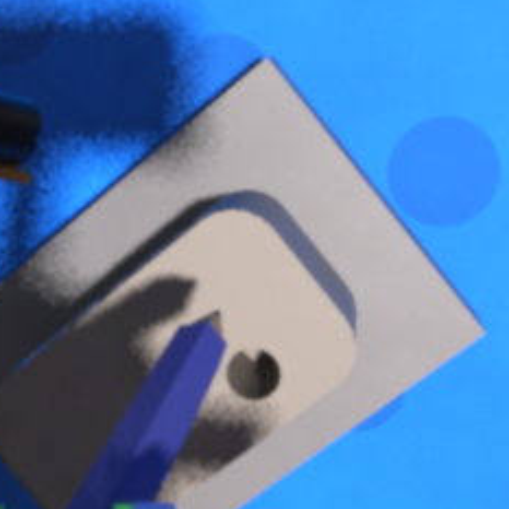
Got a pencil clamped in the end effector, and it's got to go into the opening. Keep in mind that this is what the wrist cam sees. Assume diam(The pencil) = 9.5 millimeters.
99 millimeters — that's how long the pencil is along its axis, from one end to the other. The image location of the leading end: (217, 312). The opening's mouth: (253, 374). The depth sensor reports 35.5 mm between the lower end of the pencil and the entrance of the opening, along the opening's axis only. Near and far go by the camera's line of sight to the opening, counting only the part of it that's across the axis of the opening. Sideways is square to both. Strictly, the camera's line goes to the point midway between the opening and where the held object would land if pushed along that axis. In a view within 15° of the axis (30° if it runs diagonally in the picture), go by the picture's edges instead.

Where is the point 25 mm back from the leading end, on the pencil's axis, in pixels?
(187, 368)
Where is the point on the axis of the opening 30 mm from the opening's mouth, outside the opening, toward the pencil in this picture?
(238, 421)
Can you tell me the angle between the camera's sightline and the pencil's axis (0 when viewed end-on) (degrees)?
23
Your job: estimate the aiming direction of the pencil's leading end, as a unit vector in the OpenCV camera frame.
[0.22, -0.36, 0.91]
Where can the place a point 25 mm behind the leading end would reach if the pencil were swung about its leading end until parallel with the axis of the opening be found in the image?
(197, 350)
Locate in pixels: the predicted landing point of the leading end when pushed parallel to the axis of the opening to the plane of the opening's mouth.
(239, 272)
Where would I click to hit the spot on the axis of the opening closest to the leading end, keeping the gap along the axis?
(234, 431)
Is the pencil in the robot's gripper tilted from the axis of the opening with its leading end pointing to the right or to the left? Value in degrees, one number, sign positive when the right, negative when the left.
1
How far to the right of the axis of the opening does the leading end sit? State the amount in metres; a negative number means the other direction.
-0.0106
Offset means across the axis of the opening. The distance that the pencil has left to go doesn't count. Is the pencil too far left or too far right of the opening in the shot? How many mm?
Left, 10.6 mm
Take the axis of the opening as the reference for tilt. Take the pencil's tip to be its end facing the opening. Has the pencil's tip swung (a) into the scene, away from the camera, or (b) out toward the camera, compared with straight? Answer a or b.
b
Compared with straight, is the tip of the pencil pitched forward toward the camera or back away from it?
The tip is pitched forward toward the camera.
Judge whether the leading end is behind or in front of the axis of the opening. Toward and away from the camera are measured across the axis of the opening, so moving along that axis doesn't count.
In front
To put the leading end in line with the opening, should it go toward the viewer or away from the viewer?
Away
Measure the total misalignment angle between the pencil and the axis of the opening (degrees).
8
